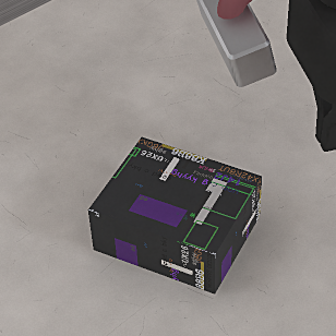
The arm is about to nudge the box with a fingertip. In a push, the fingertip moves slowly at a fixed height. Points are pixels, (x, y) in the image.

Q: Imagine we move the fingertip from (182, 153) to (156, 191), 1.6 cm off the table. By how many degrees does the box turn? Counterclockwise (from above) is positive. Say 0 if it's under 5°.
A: 23
